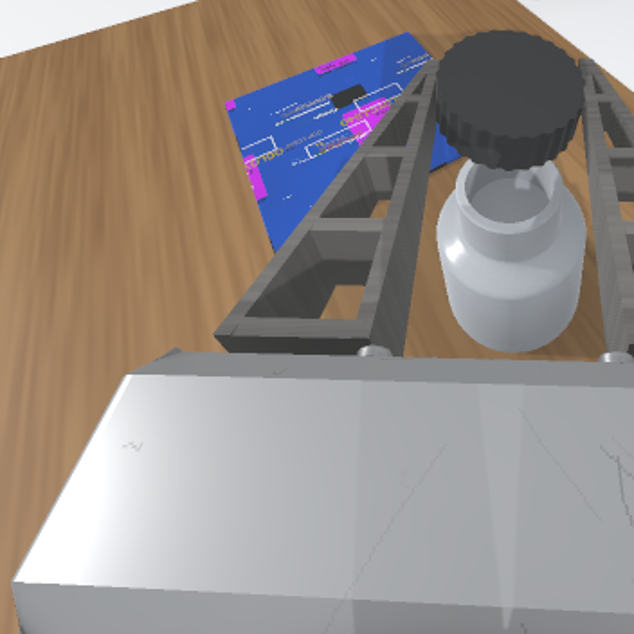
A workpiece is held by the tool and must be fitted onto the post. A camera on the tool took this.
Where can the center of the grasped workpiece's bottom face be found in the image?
(506, 111)
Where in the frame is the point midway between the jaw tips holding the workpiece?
(509, 67)
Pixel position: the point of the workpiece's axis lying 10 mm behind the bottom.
(510, 87)
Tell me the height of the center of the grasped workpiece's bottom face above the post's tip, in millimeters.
25 mm
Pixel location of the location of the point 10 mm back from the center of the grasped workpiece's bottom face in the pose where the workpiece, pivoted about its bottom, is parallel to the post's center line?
(505, 85)
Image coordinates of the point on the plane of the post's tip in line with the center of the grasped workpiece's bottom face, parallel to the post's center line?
(508, 166)
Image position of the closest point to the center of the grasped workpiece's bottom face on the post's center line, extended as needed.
(506, 128)
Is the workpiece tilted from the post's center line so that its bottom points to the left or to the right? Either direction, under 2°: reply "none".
Left
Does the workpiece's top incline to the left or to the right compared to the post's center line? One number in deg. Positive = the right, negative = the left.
8
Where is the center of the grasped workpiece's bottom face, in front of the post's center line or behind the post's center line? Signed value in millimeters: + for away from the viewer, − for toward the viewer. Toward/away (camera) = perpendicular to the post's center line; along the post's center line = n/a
7
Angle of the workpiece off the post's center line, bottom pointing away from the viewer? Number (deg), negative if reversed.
4
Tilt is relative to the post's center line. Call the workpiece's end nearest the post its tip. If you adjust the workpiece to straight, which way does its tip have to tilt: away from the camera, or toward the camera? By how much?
Toward the camera, 4 degrees
